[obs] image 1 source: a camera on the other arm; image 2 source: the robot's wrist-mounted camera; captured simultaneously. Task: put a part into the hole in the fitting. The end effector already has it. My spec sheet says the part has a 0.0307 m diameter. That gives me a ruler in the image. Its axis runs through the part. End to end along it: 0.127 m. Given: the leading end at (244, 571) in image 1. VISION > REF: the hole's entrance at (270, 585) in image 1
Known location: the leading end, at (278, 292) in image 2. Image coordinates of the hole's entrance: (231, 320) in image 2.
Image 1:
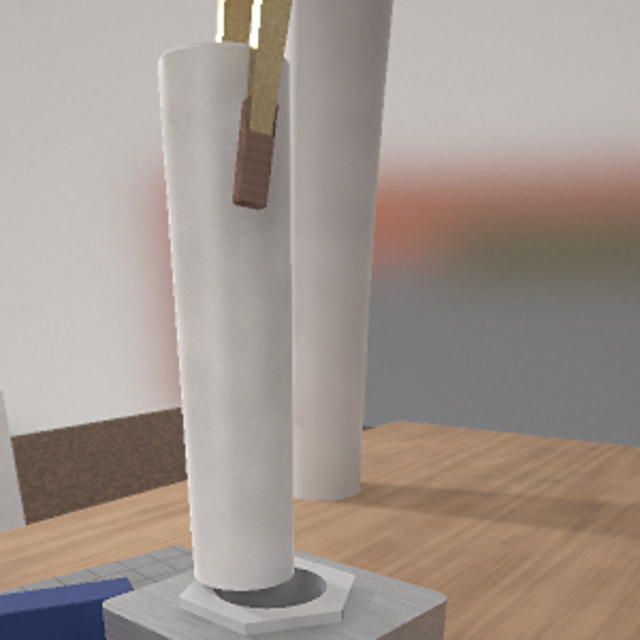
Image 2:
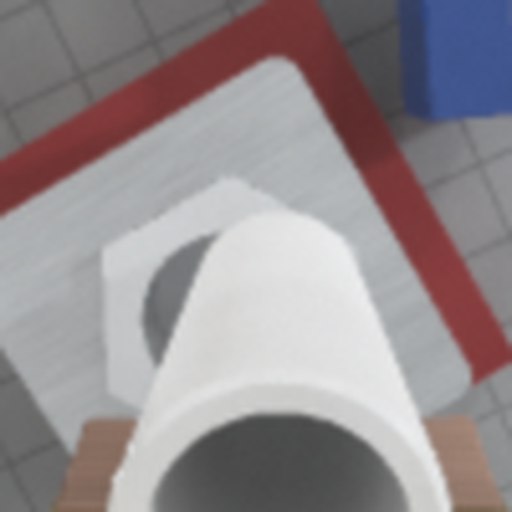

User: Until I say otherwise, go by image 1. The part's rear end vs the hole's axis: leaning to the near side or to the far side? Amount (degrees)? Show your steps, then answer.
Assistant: If it were straight, the part would be seen about 69° from end-on
It's seen about 69° from end-on
Its rear end leans 69 - 69 = 0°
Answer: 0°
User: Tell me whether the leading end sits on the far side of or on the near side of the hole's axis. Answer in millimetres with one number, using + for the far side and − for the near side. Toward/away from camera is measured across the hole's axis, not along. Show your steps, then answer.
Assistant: Leading end at (244, 571), hole at (270, 585)
Gap along the axis ≈ 1.9 mm
Pushed straight in, it lands at (245, 577)
Its miss has a component of 9.1 px to the far side
Scale that way ≈ 1.21 px/mm
Offset = 9.1 / 1.21 = 7.5 mm
Answer: 7.5
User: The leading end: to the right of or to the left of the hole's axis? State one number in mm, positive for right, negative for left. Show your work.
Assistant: Leading end at (244, 571), hole at (270, 585)
Gap along the axis ≈ 1.9 mm
Pushed straight in, it lands at (245, 577)
Its miss has a component of 25.1 px left
Scale that way ≈ 3.28 px/mm
Offset = 25.1 / 3.28 = 7.7 mm
Answer: -7.7
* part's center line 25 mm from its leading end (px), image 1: (241, 491)
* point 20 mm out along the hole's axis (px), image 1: (268, 521)
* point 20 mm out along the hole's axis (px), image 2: (226, 342)
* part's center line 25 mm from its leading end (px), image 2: (278, 318)
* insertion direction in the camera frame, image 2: [-0.02, -0.18, 0.98]
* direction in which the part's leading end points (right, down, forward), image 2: [-0.02, -0.18, 0.98]
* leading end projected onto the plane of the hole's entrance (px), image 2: (278, 291)
